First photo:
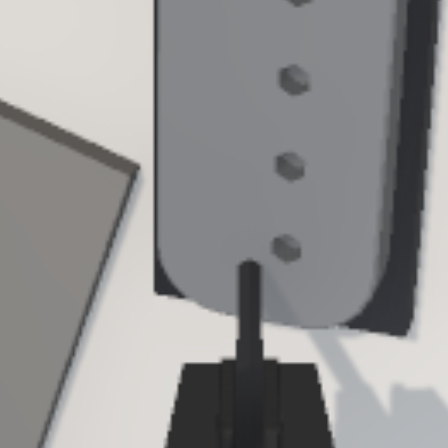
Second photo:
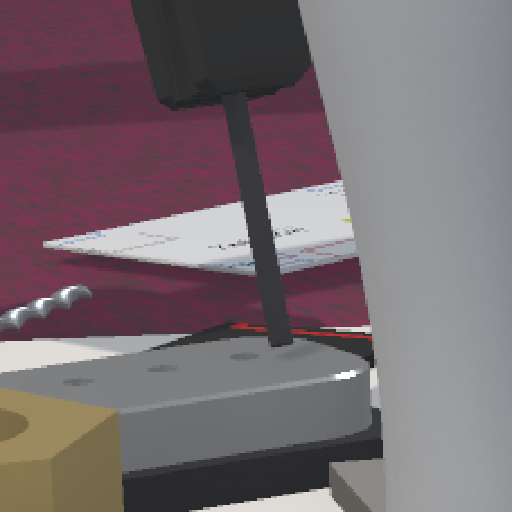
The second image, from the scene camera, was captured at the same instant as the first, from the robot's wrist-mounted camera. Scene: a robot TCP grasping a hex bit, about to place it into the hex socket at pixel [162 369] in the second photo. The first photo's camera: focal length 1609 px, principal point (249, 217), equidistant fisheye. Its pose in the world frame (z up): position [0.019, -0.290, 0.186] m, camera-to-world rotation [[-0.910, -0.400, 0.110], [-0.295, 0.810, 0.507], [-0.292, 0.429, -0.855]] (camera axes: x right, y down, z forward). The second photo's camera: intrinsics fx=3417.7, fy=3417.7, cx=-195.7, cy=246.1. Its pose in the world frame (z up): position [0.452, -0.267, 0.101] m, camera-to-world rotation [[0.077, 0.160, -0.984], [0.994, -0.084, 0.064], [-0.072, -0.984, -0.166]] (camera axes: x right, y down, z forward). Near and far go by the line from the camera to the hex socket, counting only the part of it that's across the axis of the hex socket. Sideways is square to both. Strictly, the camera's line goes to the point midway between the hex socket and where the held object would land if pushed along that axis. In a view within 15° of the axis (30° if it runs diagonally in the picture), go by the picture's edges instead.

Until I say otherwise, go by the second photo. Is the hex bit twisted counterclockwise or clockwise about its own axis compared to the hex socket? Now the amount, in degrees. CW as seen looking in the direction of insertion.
Unclear from this view: probably between 11.0° clockwise and 18.0° counterclockwise. I'd look again from closer, or from another side.

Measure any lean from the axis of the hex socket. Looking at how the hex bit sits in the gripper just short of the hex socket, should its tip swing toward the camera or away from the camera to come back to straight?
Its tip should swing 15.1° away from the camera.

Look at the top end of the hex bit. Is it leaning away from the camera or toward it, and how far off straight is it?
Away from the camera, 15.1 degrees

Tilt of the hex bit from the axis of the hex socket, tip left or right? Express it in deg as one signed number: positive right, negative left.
7.8

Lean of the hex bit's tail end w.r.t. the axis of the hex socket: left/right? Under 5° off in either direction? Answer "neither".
left

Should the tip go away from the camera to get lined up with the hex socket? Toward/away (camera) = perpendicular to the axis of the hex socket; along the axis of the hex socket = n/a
no

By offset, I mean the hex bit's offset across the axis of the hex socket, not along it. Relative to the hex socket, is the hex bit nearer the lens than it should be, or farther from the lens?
Farther

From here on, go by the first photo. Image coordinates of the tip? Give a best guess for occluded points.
(249, 269)

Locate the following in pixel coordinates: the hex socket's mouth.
(290, 166)

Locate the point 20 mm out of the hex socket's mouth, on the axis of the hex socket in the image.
(242, 237)

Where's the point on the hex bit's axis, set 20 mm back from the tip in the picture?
(249, 352)

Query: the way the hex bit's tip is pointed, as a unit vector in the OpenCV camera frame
[0.00, -0.45, 0.89]

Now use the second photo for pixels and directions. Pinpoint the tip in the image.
(282, 345)

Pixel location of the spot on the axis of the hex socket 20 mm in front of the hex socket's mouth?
(153, 210)

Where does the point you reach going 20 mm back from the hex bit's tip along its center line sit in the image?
(251, 189)

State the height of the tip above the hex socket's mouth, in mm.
1.6

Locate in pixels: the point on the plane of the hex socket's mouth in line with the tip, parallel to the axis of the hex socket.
(282, 358)

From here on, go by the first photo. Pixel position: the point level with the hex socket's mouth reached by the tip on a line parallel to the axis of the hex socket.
(253, 264)
